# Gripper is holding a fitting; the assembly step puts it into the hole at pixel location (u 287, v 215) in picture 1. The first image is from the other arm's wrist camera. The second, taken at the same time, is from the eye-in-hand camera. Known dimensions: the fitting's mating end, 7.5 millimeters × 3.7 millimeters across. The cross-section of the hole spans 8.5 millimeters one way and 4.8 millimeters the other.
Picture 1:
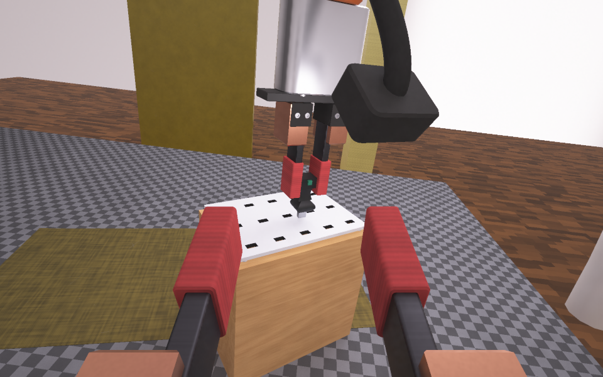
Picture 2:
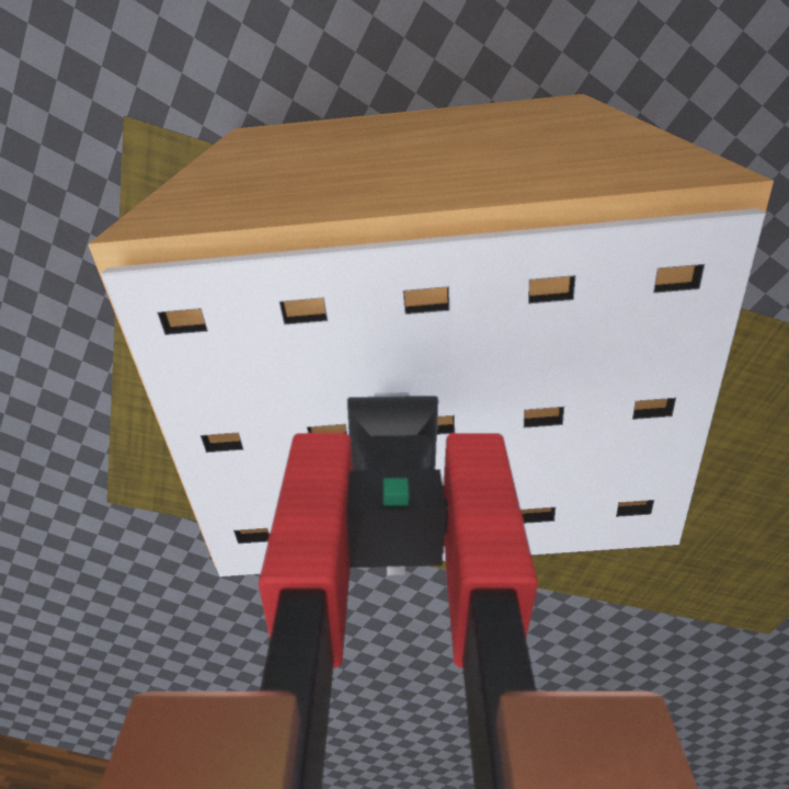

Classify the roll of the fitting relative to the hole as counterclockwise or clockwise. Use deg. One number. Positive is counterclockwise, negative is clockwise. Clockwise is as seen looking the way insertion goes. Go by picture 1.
-5.1
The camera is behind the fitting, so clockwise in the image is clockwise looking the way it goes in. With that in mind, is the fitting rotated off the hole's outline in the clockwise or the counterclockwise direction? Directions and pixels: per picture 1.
It's rotated off in the clockwise direction.
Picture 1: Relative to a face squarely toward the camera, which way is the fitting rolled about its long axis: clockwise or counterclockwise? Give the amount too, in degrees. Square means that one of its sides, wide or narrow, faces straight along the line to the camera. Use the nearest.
Unclear from this view: somewhere between 22.0° counterclockwise and 79.0° counterclockwise. I'd look again from closer, or from another side.
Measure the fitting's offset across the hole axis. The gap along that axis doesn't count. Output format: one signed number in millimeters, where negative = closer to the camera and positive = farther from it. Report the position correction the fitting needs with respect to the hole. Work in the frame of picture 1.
2.9
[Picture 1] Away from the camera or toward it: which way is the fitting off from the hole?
toward
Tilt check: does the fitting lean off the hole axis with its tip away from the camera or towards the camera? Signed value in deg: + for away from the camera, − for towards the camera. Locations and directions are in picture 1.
1.4
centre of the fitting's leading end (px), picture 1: (301, 216)
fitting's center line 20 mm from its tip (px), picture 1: (303, 197)
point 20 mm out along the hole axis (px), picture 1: (289, 195)
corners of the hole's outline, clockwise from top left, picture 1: (281, 215), (290, 213), (292, 216), (284, 217)
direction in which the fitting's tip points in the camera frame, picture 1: [-0.10, 0.90, 0.43]
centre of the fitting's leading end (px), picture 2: (391, 399)
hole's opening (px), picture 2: (434, 425)
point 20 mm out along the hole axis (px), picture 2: (441, 486)
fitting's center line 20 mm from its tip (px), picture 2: (393, 458)
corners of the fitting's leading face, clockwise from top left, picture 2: (374, 392), (409, 392), (409, 406), (374, 407)
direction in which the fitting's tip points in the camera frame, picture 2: [-0.03, -0.54, 0.84]
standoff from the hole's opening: 2.1 mm
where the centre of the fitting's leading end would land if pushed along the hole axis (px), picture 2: (391, 394)
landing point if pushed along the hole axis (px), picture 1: (300, 218)
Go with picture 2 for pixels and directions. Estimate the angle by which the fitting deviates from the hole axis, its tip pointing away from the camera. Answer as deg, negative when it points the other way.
1.1
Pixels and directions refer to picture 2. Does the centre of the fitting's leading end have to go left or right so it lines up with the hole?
right
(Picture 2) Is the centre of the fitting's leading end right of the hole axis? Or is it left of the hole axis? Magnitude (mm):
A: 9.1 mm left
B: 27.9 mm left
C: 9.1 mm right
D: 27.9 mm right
A
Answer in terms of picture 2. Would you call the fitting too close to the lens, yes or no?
Yes
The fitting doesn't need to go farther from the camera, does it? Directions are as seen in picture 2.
Yes, it does.
